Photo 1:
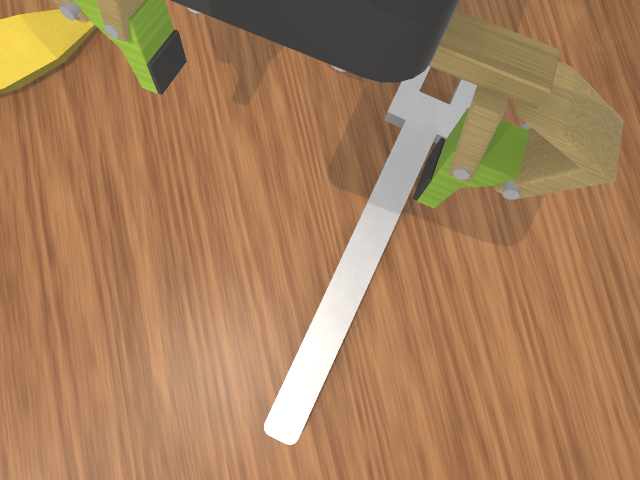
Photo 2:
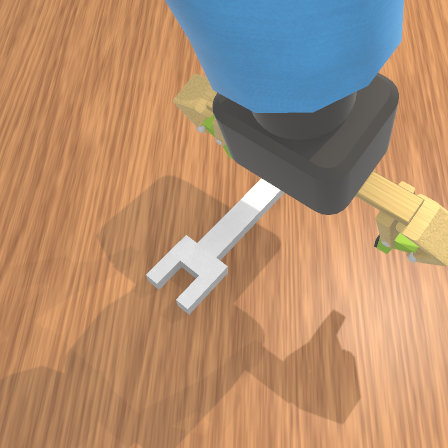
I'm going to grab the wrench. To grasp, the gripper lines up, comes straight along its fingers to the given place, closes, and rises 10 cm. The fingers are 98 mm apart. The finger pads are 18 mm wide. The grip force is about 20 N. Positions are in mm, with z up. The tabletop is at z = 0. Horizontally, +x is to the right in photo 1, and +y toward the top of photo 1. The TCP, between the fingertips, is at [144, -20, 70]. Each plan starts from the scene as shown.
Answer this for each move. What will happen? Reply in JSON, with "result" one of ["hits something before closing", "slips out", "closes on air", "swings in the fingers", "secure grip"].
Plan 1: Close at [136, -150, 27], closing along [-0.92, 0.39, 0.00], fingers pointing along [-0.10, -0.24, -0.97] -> {"result": "closes on air"}
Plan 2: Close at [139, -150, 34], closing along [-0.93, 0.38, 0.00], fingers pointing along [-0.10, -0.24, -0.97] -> {"result": "closes on air"}
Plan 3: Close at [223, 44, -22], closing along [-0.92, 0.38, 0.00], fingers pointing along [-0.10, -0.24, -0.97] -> {"result": "hits something before closing"}
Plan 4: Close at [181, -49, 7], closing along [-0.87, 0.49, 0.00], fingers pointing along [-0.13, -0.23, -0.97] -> {"result": "secure grip"}
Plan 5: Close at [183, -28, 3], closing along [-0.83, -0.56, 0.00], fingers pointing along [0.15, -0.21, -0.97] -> {"result": "hits something before closing"}
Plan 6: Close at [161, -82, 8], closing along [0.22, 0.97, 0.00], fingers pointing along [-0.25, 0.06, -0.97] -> {"result": "hits something before closing"}
